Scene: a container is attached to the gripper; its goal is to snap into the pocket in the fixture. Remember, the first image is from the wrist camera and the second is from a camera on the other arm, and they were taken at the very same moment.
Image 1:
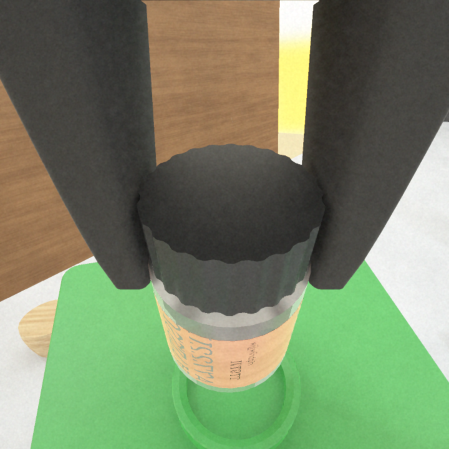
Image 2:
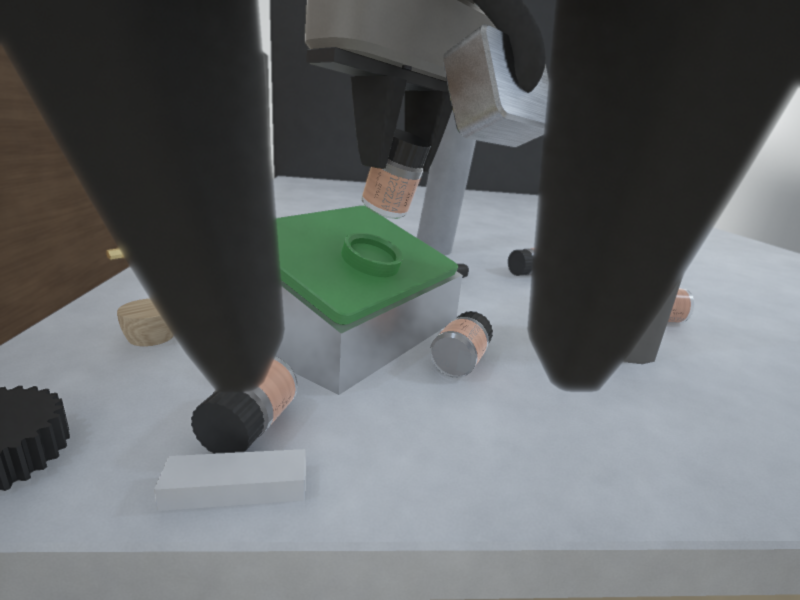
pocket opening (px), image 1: (236, 378)
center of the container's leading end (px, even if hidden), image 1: (227, 332)
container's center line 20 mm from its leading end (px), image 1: (228, 284)
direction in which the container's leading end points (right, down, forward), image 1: [0.00, 0.72, 0.70]
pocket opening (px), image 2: (374, 247)
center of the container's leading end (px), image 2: (383, 208)
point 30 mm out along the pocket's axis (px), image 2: (389, 204)
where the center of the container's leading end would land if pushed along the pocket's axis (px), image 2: (370, 246)
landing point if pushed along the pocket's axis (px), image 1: (227, 373)

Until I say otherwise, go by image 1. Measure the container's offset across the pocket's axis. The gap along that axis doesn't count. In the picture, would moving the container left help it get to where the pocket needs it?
No

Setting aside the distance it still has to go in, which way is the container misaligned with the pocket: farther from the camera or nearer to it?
Farther

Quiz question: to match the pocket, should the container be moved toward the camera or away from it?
Toward it

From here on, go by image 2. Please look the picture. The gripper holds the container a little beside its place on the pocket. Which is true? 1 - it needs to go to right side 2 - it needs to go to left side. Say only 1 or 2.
1

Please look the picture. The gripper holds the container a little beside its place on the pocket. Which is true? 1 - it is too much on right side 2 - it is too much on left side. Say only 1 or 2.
2
